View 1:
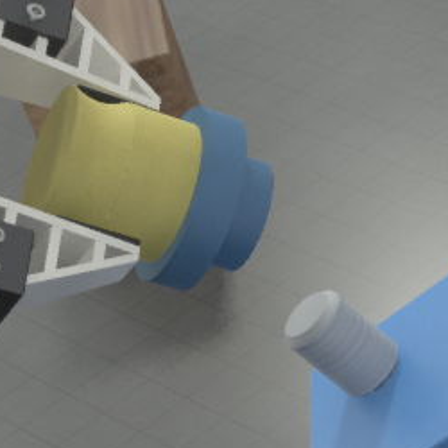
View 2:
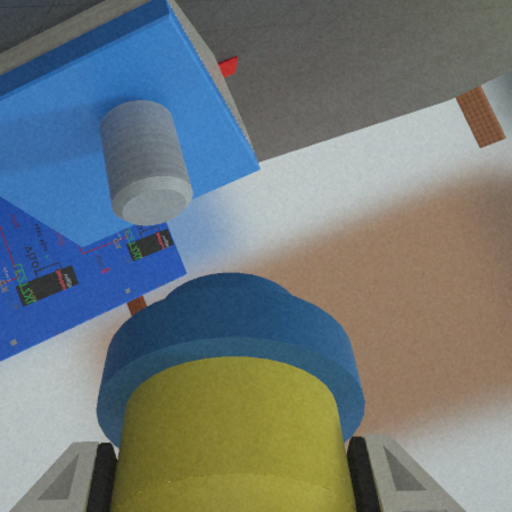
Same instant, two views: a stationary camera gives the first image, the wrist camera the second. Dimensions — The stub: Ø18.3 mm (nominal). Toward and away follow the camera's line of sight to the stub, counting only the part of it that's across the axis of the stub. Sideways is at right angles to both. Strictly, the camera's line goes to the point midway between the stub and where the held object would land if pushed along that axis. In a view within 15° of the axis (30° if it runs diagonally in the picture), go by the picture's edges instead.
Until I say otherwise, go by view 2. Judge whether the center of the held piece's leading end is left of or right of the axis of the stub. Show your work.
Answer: Leading end at (229, 320), stub at (154, 208)
Gap along the axis ≈ 27.7 mm
Pushed straight on, it lands at (197, 207)
Its miss has a component of 41.9 px right
Scale that way ≈ 4.43 px/mm
Offset = 41.9 / 4.43 = 9.5 mm
Answer: Right
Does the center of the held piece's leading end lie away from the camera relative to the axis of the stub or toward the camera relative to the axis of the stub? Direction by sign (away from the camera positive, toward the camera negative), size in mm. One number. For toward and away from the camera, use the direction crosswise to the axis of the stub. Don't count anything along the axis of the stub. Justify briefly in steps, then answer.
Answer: View 2: leading end at (229, 320), stub at (154, 208)
View 1: leading end at (248, 217), stub at (306, 314)
Let g be the gap along the axis, d the offset away from view 2's camera, and s the offset to the right in view 2
s ≈ 9.5 mm
In view 2 it looks 25.4 mm out along the axis: 0.85 g + 0.53 d - 0.03 s = 25.4
In view 1 it looks 26.6 mm out along the axis: 0.9 g - 0.3 d + 0.31 s = 26.6
Solving: g = 27.7 mm, d = 4.1 mm
Answer: 4.1
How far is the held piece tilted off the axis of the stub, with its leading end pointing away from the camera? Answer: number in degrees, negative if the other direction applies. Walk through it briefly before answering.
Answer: If it were straight, the held piece would be seen about 72° from end-on
It's seen about 53° from end-on
Its rear end leans 72 - 53 = 19° toward the camera, so its leading end points away from the camera
Answer: 19
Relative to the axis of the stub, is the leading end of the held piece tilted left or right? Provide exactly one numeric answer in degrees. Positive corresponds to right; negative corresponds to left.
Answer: 13
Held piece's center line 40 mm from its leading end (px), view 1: (89, 167)
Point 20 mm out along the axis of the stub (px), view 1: (249, 267)
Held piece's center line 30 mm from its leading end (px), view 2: (232, 482)
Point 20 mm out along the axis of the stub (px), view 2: (172, 290)
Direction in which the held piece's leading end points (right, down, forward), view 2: [-0.02, -0.59, 0.81]
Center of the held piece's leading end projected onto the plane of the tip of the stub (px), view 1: (325, 282)
